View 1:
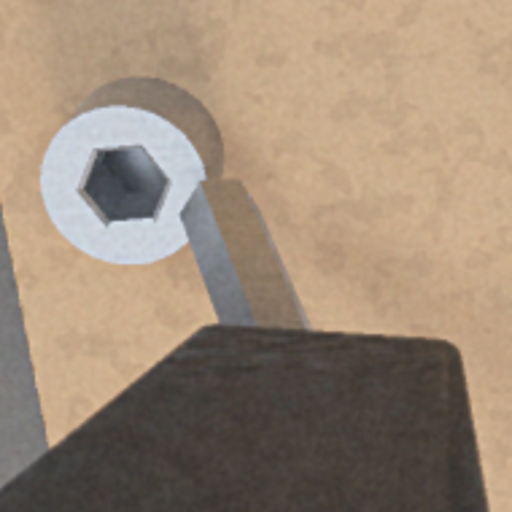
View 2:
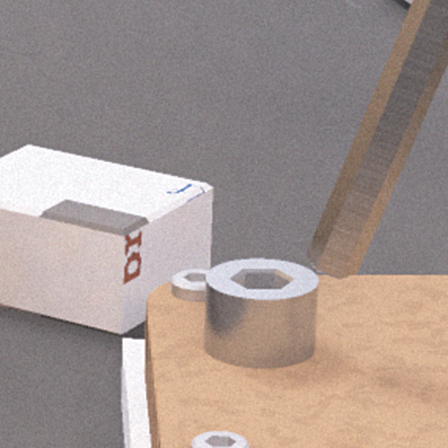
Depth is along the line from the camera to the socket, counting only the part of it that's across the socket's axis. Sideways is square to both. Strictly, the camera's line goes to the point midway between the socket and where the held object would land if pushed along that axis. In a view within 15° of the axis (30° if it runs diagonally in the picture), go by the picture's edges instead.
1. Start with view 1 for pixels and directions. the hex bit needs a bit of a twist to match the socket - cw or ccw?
ccw
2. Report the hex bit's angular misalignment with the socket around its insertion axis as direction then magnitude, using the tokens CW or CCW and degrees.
CW 9.4
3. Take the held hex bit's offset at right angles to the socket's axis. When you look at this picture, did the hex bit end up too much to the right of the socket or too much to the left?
right
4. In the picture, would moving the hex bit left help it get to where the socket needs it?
Yes
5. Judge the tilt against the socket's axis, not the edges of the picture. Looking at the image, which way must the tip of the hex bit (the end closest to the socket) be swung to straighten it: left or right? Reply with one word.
right
